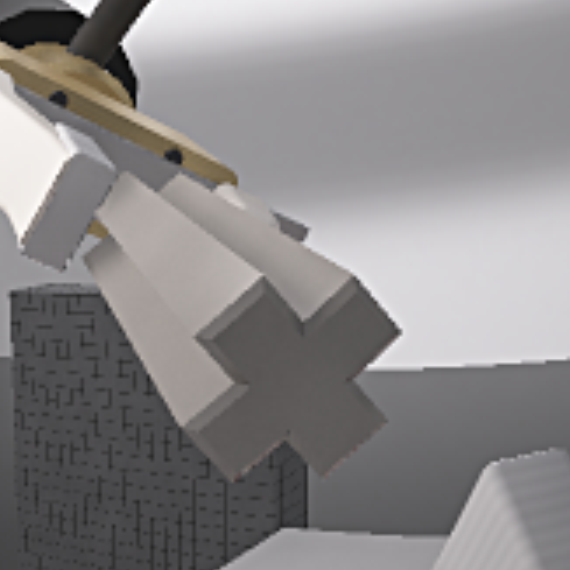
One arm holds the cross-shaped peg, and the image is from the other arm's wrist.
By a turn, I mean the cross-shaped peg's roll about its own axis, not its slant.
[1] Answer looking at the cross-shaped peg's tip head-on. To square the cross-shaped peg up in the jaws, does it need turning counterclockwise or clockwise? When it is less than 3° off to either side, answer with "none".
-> counterclockwise

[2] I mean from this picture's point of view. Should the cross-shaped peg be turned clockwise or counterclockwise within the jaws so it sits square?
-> counterclockwise

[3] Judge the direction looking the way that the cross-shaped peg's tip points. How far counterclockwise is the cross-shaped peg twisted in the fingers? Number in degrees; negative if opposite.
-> 22

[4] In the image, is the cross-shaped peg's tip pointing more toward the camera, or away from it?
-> toward

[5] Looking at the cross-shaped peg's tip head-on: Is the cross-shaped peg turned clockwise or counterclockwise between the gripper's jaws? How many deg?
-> clockwise, 22°
